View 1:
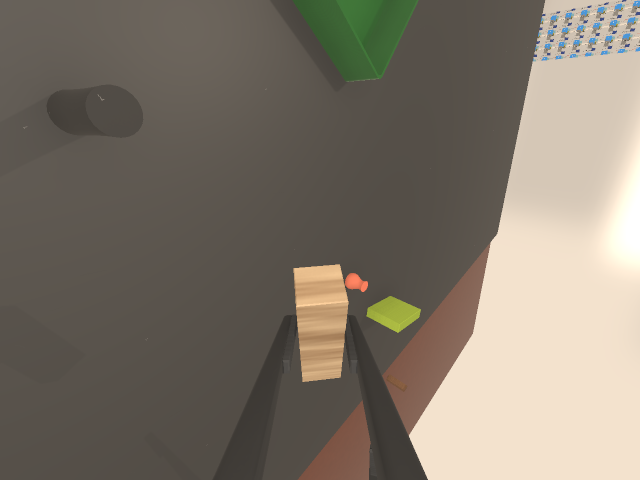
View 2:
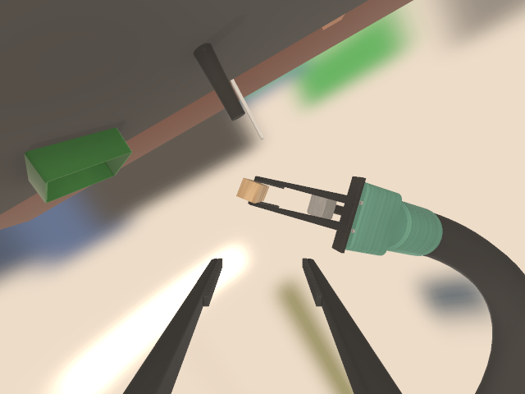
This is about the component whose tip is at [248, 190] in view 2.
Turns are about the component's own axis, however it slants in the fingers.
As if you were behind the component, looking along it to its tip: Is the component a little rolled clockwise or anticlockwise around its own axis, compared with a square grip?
Anticlockwise
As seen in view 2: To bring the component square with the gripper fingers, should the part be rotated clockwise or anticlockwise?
Anticlockwise
